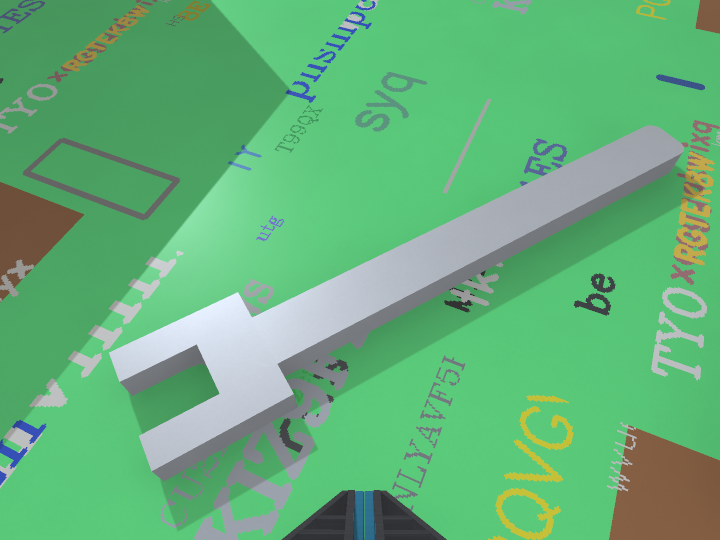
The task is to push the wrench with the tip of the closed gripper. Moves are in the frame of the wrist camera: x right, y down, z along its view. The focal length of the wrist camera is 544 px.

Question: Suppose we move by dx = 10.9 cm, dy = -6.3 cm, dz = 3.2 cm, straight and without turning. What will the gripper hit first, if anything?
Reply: Nothing
